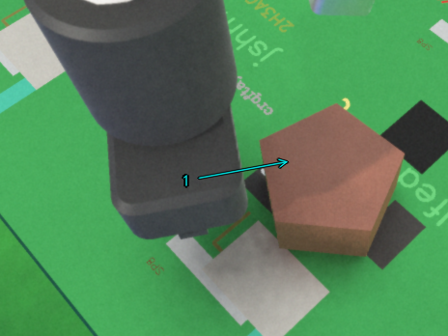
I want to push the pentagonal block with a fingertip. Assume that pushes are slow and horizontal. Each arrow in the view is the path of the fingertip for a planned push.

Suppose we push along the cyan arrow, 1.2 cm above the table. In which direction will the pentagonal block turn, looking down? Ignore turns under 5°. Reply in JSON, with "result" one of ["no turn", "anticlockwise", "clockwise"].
{"result": "clockwise"}
